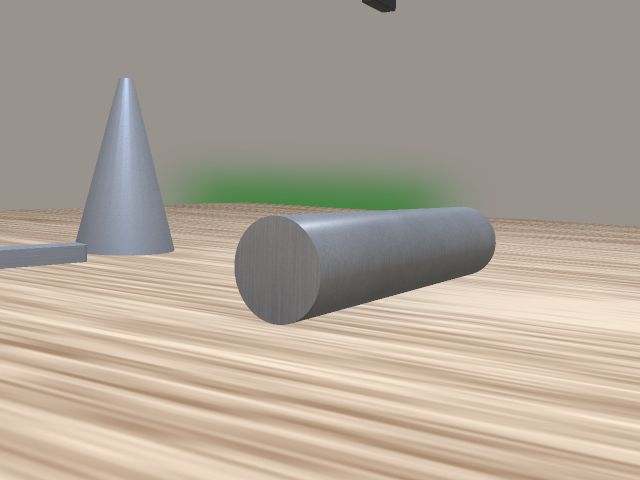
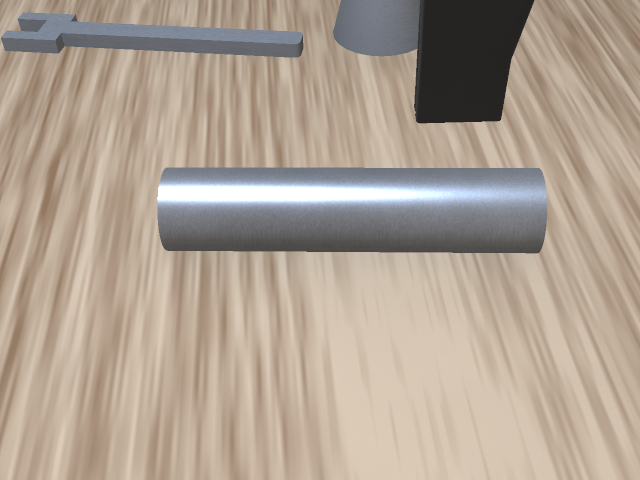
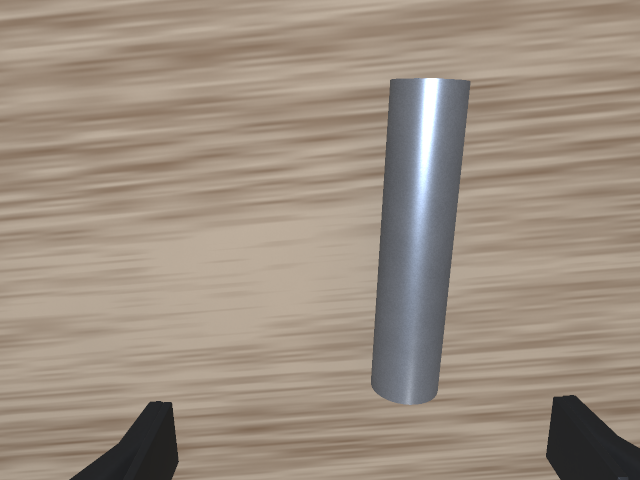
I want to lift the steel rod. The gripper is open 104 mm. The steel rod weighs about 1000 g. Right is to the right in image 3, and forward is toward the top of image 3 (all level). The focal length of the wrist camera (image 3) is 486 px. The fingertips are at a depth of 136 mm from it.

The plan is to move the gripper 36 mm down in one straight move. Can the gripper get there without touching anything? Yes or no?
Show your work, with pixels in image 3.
Path of the gripper's tip: (361, 429) to (353, 363)
Height above the table: 120 mm to 84 mm
Nothing is in the way.
Answer: Yes

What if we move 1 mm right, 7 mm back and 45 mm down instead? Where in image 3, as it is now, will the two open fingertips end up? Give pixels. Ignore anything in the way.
(214, 371) and (494, 366)

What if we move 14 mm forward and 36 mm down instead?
(203, 328) and (505, 324)

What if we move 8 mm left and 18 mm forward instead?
(141, 376) and (527, 370)

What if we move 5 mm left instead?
(159, 431) and (532, 426)

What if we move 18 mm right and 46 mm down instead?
(260, 350) and (540, 346)

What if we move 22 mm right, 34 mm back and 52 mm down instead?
(274, 420) and (533, 417)
